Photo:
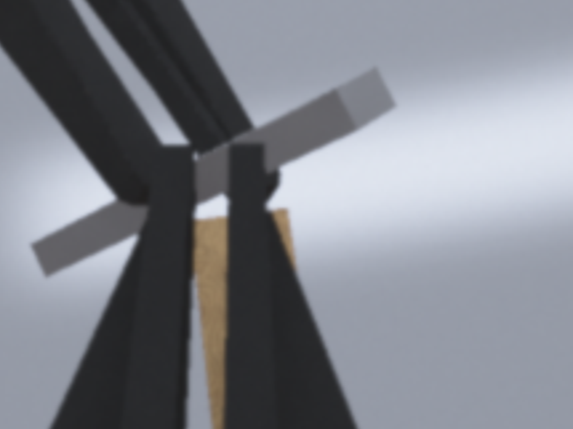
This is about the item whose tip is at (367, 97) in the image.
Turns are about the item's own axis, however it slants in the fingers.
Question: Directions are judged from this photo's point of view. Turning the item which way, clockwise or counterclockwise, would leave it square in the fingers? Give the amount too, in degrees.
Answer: 21° clockwise
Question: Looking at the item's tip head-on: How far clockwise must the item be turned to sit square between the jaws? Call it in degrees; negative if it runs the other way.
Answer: +21
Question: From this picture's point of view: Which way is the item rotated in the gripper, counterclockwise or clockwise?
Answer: counterclockwise
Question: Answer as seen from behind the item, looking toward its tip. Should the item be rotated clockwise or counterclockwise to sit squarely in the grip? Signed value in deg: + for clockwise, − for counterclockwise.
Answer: -21
